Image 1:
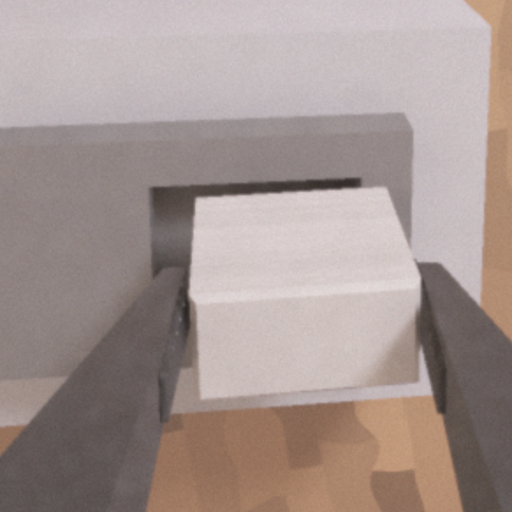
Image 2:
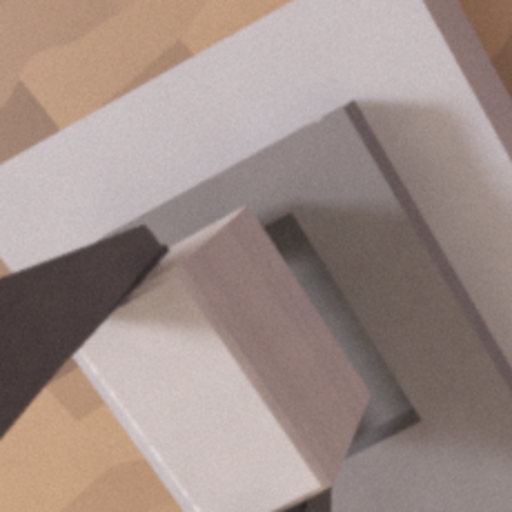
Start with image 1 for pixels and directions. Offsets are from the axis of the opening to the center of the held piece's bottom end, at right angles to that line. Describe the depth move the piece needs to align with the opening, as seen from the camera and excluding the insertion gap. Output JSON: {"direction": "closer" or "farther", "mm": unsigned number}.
{"direction": "farther", "mm": 0.8}
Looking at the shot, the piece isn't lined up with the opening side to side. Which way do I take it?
Left
